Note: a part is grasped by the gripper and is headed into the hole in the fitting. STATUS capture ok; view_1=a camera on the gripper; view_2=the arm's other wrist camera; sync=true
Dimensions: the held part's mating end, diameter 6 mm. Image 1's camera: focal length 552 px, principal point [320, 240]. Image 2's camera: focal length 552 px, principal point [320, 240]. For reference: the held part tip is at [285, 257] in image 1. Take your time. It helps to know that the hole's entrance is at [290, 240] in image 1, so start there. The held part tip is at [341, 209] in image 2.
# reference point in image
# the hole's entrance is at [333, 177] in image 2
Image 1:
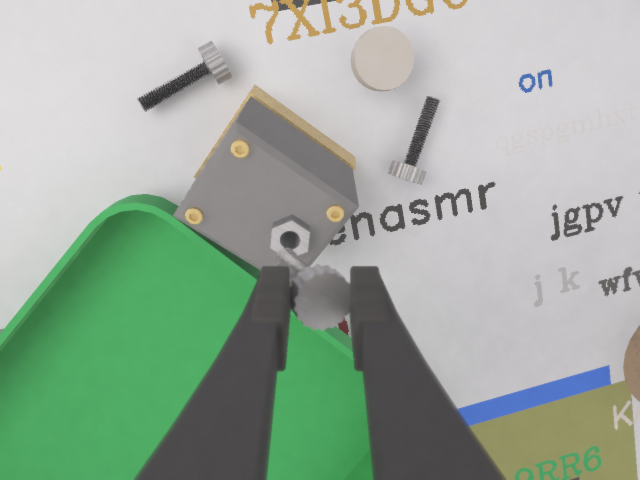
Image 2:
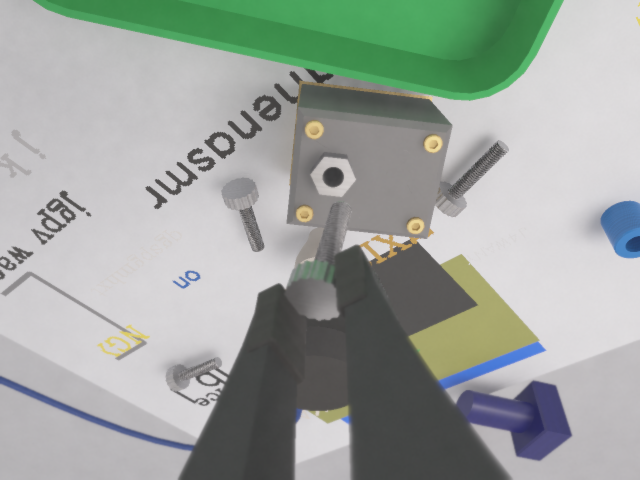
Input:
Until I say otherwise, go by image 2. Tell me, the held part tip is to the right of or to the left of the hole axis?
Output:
right
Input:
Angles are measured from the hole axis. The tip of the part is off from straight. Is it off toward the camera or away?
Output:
toward
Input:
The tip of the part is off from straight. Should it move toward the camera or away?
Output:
away
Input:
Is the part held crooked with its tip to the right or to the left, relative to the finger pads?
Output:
right
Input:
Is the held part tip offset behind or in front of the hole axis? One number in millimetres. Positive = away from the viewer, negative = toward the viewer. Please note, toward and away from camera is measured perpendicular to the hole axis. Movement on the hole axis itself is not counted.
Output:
3
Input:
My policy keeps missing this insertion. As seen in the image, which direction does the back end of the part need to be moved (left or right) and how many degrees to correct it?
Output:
Right, 13 degrees
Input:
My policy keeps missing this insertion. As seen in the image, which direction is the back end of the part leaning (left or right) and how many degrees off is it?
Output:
Left, 13 degrees
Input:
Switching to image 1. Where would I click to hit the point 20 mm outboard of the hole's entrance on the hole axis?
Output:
[286, 270]
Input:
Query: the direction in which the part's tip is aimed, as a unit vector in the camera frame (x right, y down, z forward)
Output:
[-0.32, -0.27, 0.91]
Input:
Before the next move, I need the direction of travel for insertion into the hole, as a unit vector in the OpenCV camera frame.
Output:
[0.00, -0.43, 0.90]
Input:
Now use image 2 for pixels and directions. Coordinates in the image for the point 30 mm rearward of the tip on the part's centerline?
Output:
[318, 288]
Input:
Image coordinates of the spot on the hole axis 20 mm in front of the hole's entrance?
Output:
[334, 201]
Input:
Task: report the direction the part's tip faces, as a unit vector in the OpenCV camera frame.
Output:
[0.21, -0.66, 0.72]
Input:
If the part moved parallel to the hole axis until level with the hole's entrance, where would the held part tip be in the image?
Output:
[339, 185]
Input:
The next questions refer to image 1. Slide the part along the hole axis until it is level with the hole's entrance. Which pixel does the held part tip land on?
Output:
[288, 230]
